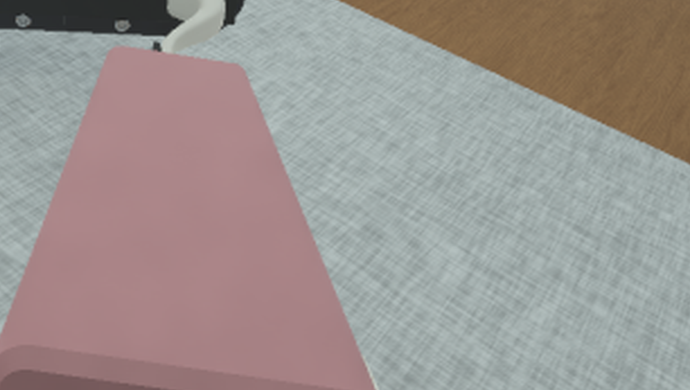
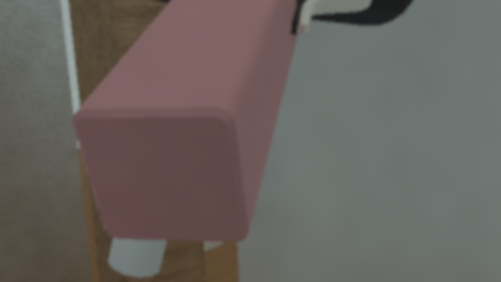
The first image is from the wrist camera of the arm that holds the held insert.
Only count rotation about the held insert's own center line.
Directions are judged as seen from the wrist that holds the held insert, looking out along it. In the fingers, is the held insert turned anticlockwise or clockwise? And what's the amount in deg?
Clockwise, 9.1°

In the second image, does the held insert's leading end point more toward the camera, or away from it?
Toward
